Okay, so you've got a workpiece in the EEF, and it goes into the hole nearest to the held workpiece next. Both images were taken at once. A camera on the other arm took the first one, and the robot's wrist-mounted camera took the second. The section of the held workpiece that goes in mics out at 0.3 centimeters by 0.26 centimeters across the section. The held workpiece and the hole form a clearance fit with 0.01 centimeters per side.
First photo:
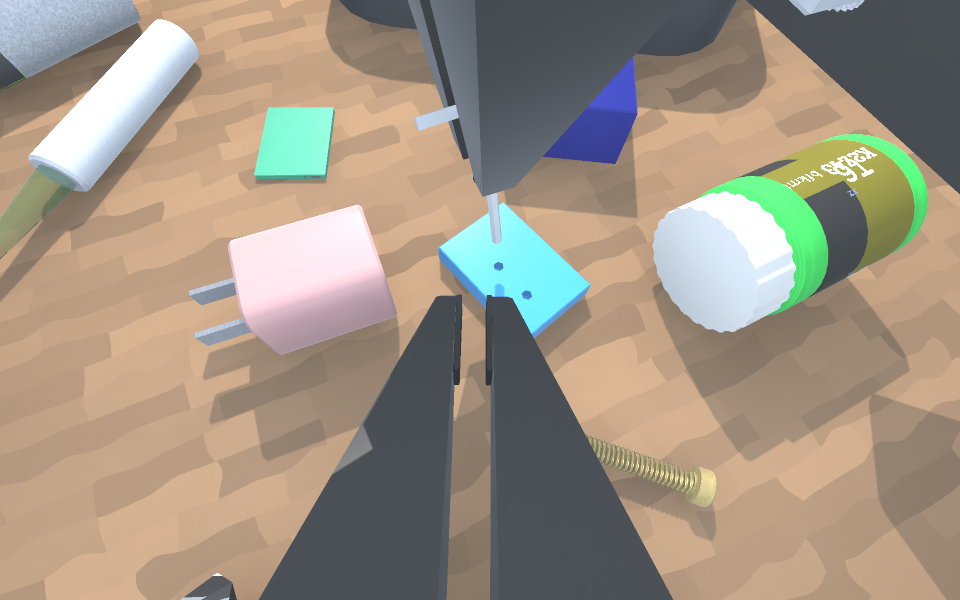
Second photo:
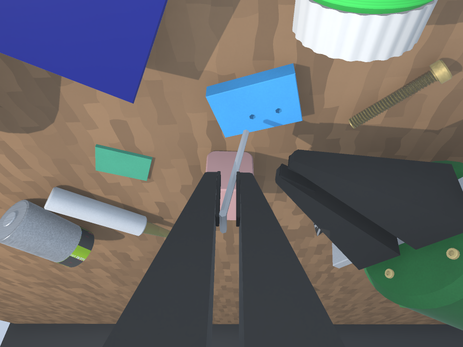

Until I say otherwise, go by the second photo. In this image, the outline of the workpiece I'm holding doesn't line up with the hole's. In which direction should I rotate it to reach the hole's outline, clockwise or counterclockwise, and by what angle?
Counterclockwise, 19°.
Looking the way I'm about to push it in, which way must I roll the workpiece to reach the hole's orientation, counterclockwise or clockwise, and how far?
Counterclockwise, 19°.
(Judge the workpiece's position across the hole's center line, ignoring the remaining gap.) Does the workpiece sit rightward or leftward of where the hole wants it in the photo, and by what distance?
Leftward, 3 mm
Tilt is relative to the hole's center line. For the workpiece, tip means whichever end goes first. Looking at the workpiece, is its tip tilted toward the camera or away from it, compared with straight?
toward
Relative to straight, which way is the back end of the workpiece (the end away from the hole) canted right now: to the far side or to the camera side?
Far side
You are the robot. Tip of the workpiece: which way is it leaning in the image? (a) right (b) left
a
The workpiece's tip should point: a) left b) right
a
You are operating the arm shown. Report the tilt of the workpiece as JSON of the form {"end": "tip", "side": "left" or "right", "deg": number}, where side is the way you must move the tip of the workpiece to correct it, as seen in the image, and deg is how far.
{"end": "tip", "side": "left", "deg": 13}
